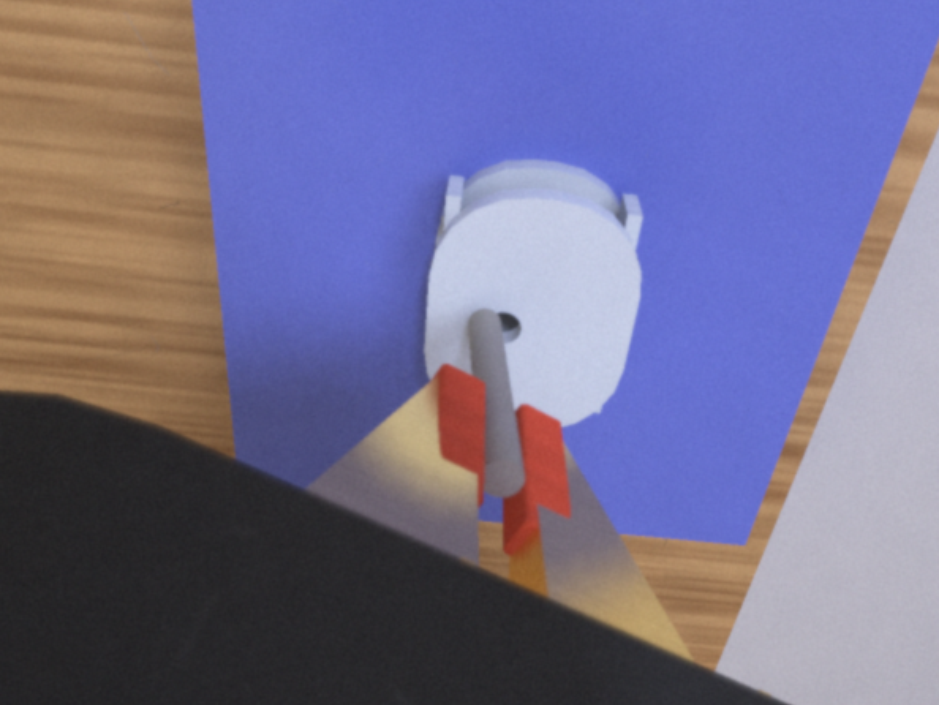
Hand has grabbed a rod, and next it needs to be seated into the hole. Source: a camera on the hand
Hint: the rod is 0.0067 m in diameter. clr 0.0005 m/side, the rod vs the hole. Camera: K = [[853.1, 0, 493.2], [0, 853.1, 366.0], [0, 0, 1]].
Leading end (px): (484, 323)
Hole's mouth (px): (502, 328)
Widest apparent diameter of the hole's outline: 37 px
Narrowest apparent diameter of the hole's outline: 31 px
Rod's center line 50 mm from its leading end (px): (500, 459)
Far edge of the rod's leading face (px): (483, 338)
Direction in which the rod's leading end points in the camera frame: [-0.06, -0.46, 0.89]
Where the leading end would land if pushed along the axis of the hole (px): (484, 316)
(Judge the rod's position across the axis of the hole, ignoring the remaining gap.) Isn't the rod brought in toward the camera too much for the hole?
Yes
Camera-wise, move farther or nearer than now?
Farther
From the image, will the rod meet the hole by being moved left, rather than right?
No
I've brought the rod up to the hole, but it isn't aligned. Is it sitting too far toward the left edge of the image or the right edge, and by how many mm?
The left edge, 4 mm
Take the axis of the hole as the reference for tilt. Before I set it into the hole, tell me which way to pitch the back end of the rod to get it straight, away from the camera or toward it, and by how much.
Away from the camera by 7°
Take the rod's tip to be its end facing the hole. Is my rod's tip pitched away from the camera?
Yes.
